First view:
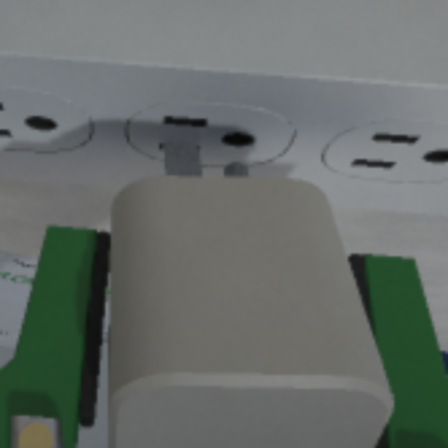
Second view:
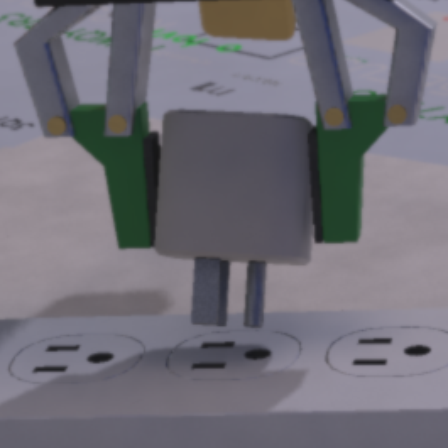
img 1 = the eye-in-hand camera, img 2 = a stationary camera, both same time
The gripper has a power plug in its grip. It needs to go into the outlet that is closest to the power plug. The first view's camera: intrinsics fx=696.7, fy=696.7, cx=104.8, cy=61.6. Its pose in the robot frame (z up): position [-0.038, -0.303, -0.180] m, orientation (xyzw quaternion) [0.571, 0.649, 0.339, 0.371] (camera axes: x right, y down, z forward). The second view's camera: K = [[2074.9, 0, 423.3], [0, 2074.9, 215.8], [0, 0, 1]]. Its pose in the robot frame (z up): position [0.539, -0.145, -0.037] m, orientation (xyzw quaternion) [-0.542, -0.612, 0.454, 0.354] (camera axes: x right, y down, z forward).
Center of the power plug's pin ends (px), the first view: (204, 168)
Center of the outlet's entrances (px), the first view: (208, 137)
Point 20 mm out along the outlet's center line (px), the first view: (206, 237)
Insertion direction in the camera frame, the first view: [0.09, -0.86, 0.49]
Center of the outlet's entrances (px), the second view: (233, 354)
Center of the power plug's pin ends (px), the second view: (229, 326)
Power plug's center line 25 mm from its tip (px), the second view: (235, 224)
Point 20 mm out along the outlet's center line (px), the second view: (226, 278)
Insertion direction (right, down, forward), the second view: [0.06, 0.94, 0.34]
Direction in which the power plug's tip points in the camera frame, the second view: [-0.05, 1.00, -0.06]
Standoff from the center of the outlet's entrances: 7 mm
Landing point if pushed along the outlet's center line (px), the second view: (232, 352)
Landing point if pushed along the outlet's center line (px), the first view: (205, 134)
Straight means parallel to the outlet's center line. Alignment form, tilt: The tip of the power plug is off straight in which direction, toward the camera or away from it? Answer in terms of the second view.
The tip is off straight by 23° toward the camera.
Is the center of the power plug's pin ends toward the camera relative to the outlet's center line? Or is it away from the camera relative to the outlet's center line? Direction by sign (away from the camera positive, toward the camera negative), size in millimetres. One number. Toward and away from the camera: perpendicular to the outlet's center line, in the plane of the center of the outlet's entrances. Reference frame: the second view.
1
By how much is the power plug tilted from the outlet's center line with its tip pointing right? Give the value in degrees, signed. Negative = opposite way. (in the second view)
-9
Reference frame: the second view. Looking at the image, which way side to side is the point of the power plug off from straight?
Left
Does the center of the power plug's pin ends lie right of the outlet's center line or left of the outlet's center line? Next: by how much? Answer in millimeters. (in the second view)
0 mm
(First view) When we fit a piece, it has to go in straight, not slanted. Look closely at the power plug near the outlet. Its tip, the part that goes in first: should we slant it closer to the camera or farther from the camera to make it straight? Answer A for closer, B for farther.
A
